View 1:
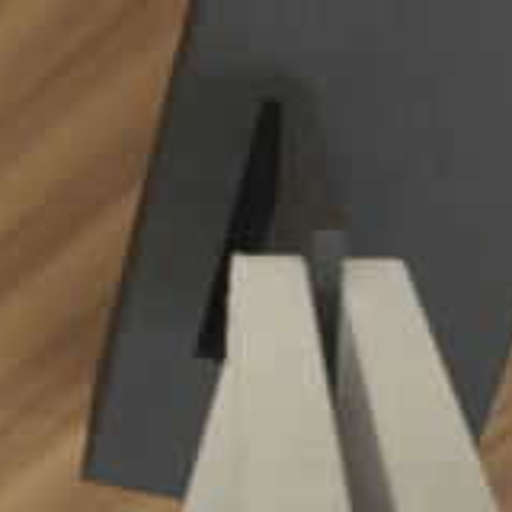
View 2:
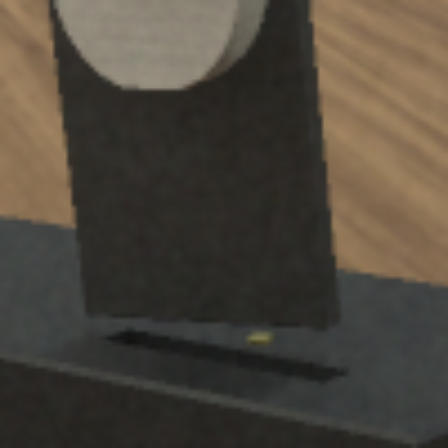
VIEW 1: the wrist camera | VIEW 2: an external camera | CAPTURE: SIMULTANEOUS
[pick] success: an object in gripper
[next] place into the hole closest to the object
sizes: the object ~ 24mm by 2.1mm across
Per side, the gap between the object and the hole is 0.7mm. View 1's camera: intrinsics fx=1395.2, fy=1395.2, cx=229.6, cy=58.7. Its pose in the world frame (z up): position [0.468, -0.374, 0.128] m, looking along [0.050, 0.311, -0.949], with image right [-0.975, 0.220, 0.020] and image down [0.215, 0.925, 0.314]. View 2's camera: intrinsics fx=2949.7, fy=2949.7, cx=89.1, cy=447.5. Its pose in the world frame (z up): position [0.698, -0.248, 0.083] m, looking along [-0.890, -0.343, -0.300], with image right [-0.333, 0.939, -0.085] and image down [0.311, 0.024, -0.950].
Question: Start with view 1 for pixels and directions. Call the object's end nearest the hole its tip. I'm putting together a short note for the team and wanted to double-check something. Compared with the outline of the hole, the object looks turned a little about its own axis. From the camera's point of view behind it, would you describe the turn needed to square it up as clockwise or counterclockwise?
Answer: Clockwise

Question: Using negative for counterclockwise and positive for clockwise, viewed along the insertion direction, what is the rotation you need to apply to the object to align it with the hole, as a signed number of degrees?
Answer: +11°

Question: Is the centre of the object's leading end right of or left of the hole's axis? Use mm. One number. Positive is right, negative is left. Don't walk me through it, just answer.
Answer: 4

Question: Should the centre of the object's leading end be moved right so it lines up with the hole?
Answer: no

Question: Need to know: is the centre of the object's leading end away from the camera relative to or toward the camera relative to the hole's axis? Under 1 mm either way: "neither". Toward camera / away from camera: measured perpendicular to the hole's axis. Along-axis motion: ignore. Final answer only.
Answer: toward

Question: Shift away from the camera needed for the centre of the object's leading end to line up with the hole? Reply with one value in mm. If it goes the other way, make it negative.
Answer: 3

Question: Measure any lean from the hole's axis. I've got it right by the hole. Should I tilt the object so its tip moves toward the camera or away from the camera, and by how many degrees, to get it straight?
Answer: Tip toward the camera, 2°

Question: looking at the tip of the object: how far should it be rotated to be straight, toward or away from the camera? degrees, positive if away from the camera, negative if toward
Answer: -2°
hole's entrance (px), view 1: (247, 235)
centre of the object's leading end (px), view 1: (288, 212)
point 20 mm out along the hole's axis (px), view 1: (255, 352)
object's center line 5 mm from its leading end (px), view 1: (292, 236)
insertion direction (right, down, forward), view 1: [-0.02, -0.31, 0.95]
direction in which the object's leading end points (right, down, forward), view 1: [-0.02, -0.28, 0.96]
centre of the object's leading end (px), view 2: (210, 319)
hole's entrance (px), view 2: (222, 355)
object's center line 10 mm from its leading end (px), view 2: (197, 202)
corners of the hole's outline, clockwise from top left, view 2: (99, 339), (129, 329), (353, 371), (323, 382)
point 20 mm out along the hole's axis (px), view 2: (204, 115)
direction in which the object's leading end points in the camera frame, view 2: [0.12, 0.95, 0.28]
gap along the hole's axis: 2 mm
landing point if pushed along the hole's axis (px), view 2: (212, 340)
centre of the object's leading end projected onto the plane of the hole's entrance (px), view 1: (287, 203)
